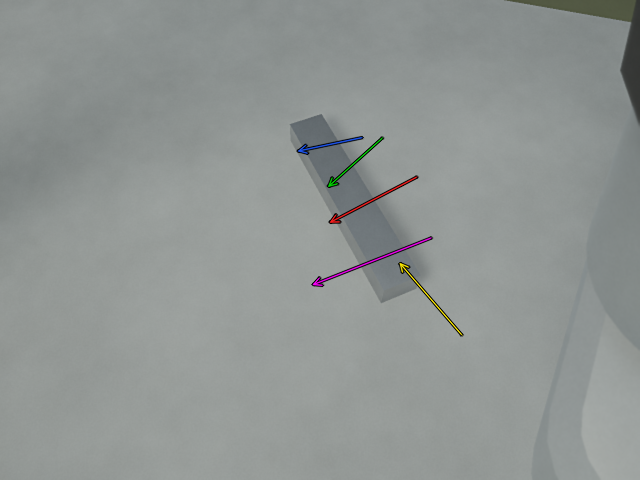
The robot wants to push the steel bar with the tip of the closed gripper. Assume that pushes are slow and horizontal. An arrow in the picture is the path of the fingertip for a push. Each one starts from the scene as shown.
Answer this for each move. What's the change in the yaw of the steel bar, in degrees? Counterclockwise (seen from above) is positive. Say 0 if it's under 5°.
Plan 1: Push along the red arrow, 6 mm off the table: -27
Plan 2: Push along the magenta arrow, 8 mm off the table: -44
